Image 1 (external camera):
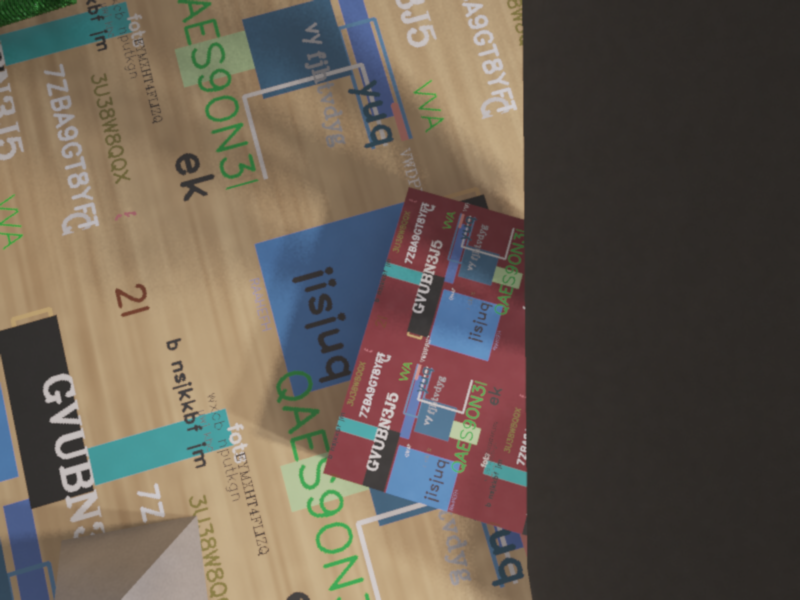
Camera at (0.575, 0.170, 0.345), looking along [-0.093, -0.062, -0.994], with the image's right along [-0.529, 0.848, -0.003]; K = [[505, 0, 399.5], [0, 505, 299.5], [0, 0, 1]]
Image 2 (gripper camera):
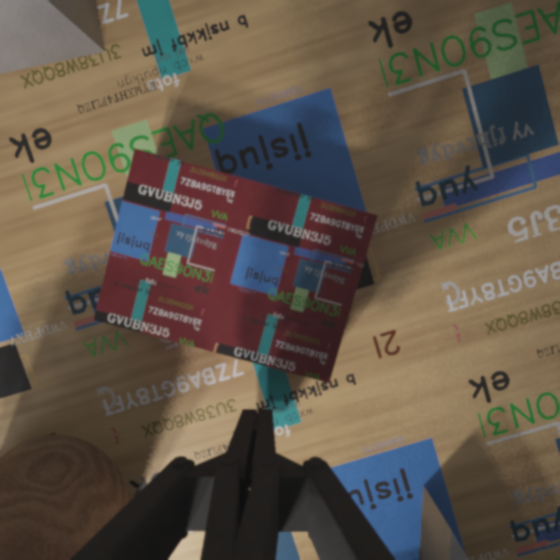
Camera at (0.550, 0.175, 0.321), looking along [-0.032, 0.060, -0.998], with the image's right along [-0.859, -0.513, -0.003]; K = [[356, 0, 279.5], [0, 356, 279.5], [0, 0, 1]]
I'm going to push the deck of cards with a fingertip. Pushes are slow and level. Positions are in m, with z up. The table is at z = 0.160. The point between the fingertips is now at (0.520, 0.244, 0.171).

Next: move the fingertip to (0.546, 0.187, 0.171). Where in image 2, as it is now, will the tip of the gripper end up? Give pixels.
(273, 284)

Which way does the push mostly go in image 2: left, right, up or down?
up

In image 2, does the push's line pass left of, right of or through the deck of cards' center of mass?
Right of it

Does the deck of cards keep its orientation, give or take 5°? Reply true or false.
false

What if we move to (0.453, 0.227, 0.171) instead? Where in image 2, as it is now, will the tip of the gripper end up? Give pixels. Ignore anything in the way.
(408, 472)

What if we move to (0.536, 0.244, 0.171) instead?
(226, 410)

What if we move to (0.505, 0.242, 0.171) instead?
(289, 440)

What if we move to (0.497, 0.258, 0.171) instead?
(286, 479)
